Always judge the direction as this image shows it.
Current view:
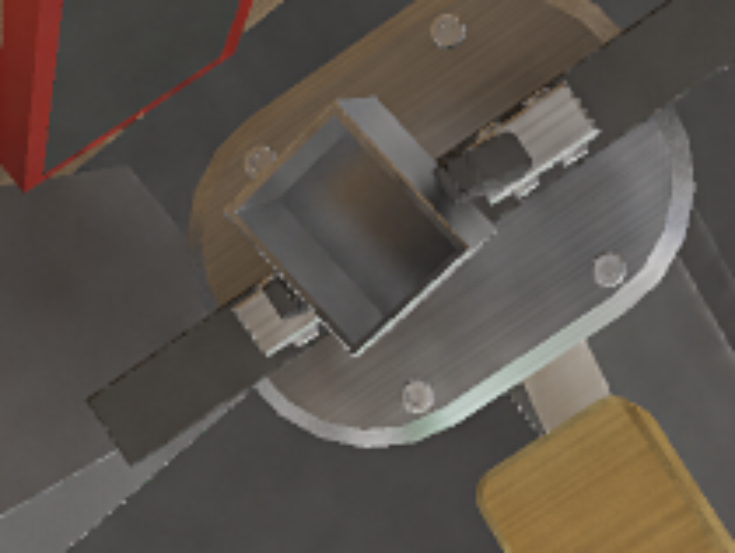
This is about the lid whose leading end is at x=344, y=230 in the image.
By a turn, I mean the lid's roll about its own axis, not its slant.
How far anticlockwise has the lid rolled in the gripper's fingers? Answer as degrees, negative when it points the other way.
9
